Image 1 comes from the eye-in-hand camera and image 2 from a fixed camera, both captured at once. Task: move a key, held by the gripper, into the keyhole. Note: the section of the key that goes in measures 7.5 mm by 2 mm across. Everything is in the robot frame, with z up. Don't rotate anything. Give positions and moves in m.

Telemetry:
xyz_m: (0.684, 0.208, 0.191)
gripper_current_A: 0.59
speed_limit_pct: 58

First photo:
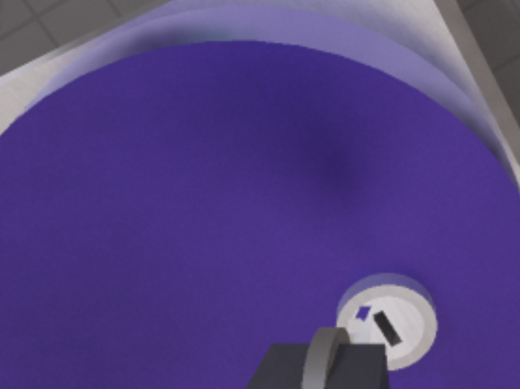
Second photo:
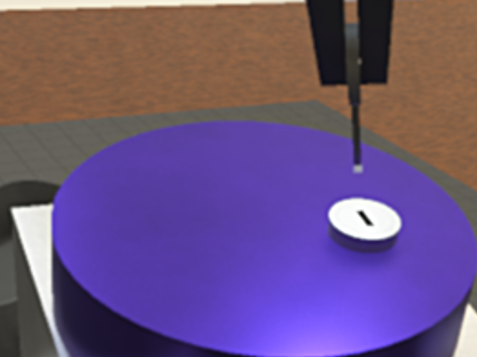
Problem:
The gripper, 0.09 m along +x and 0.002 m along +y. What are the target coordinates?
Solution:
(0.774, 0.210, 0.191)
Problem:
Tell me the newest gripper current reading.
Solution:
0.59 A
